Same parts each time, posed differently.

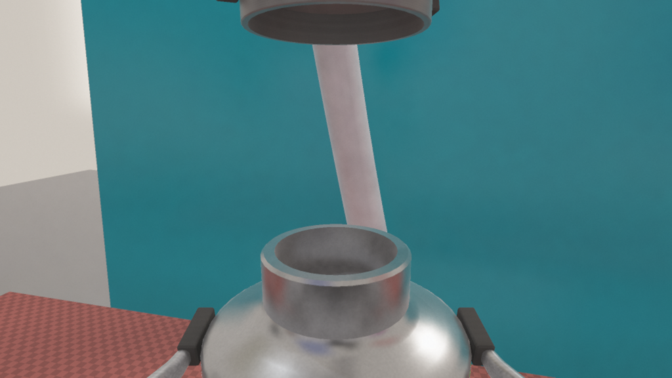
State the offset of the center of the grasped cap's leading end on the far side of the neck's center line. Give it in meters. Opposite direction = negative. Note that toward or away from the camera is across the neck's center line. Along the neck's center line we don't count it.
0.000

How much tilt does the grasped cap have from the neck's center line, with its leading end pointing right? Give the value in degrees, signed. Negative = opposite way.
0

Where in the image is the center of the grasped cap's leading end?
[335, 29]

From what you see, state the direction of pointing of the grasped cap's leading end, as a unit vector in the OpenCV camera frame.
[0.00, 0.97, 0.22]

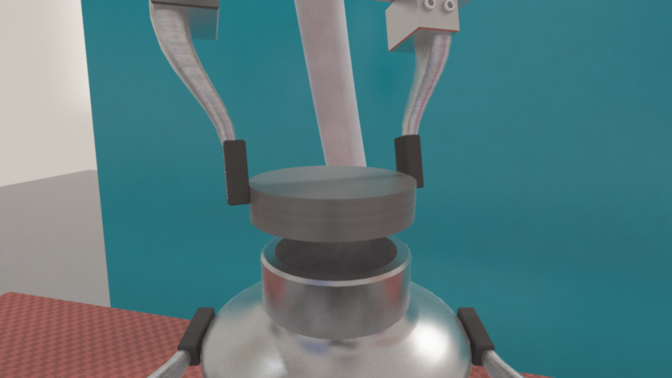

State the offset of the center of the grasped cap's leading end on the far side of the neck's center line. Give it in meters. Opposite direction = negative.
0.002

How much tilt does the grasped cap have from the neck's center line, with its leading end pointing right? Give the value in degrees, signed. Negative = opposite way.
0

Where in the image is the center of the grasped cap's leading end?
[332, 213]

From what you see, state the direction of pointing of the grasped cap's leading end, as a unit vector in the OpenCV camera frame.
[0.00, 0.97, 0.22]

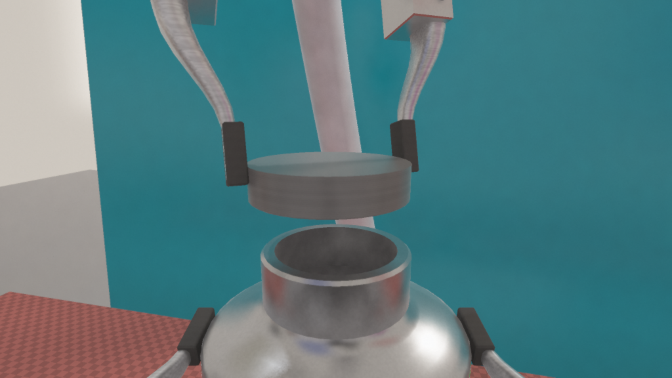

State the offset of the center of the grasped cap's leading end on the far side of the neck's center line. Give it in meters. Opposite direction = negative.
0.006

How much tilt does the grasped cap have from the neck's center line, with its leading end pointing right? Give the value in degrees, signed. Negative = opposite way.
0

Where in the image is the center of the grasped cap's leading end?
[329, 195]

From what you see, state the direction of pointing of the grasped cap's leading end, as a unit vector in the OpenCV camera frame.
[0.00, 0.97, 0.22]

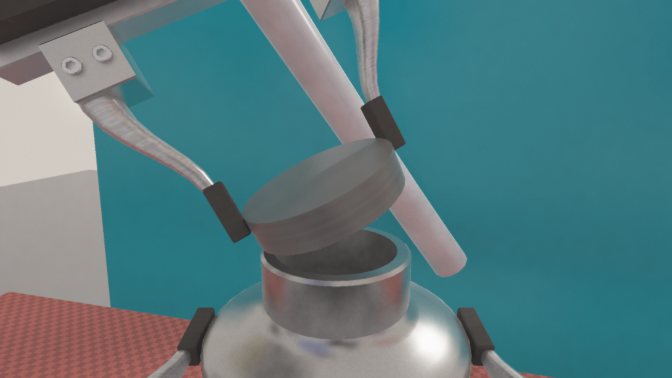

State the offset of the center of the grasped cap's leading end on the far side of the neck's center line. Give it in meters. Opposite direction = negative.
0.006

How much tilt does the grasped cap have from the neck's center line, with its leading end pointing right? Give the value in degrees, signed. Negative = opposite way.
24

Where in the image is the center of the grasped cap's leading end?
[330, 205]

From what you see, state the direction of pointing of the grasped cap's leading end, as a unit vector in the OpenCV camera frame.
[0.40, 0.85, 0.34]

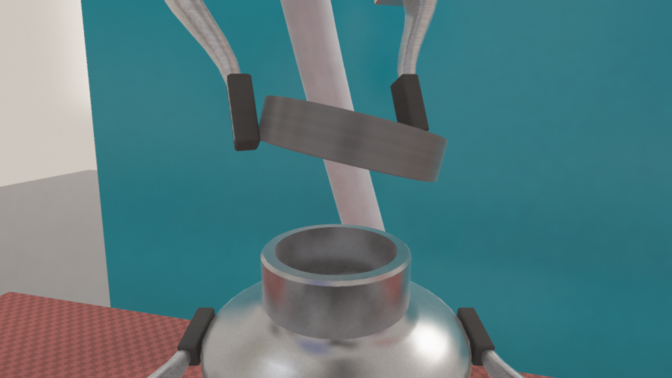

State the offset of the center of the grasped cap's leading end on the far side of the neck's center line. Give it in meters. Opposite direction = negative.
-0.006

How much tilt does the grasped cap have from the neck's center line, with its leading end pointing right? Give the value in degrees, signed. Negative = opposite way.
-13

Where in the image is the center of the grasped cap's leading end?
[346, 159]

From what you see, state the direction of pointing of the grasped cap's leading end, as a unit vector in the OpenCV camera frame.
[-0.23, 0.96, 0.14]

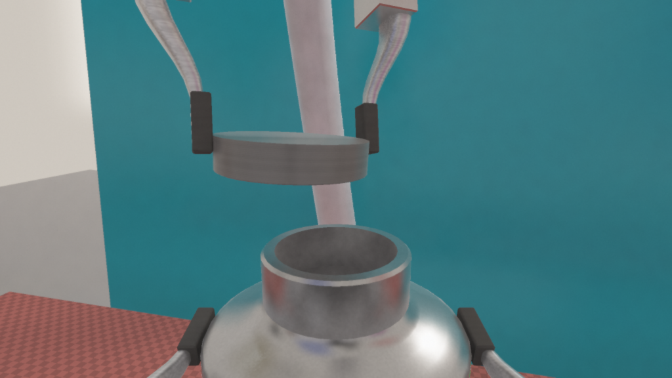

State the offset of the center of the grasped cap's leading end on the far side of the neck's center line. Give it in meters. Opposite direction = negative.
0.016

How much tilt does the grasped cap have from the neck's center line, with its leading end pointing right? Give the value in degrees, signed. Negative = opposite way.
-3

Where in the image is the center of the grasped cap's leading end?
[292, 169]

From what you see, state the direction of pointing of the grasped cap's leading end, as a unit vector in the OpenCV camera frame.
[-0.05, 0.98, 0.21]

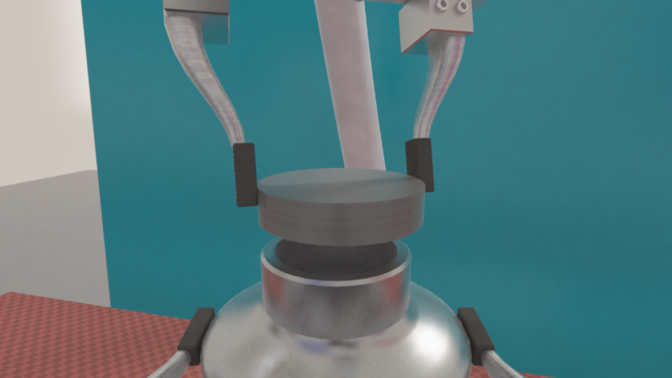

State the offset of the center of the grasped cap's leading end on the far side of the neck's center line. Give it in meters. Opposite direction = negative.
0.002

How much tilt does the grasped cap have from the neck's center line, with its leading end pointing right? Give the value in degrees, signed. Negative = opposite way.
0

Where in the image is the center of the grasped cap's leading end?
[340, 215]

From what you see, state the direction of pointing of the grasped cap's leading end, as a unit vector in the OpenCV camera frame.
[0.00, 0.97, 0.22]

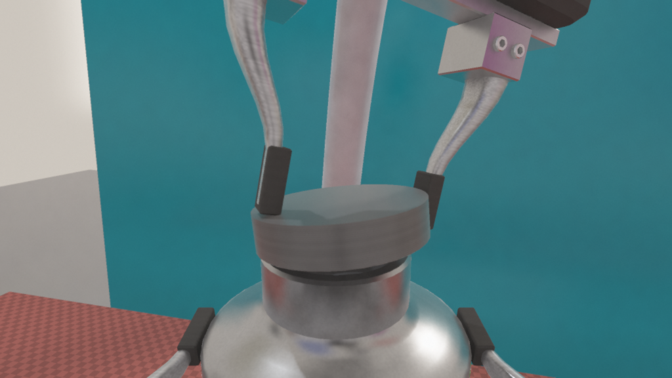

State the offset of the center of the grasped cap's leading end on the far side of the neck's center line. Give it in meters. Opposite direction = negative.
-0.006

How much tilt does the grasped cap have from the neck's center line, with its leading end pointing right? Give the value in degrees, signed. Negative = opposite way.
6

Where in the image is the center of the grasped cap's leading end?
[342, 236]

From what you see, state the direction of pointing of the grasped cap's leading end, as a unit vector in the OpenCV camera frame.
[0.10, 0.98, 0.17]
